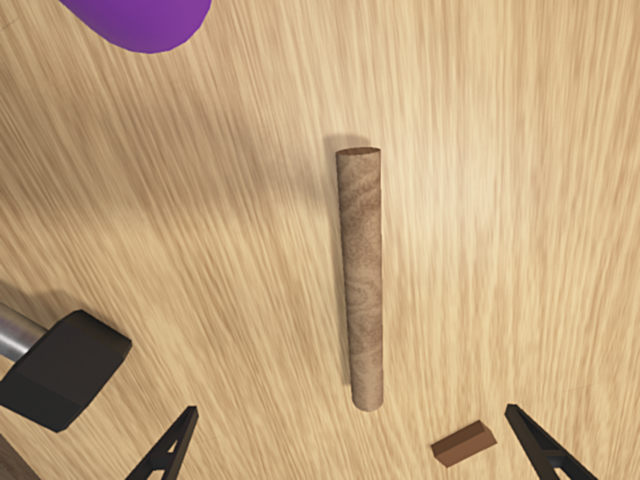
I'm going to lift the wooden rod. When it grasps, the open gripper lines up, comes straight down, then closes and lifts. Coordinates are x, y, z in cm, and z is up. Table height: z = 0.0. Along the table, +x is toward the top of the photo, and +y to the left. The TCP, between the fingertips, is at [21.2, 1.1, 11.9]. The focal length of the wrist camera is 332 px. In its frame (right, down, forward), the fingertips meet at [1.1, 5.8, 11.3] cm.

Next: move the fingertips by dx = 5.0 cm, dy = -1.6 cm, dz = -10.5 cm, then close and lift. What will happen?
It's held firmly, and lifts cleanly.
